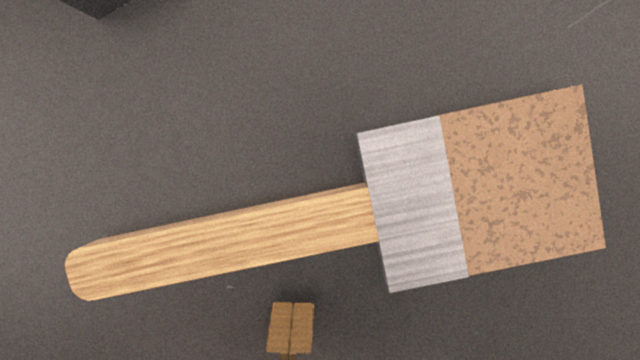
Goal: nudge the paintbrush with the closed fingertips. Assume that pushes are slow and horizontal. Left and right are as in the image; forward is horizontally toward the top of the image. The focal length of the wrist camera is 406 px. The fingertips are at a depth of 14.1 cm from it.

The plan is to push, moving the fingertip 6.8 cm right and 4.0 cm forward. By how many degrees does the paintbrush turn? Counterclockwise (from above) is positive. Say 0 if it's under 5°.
24
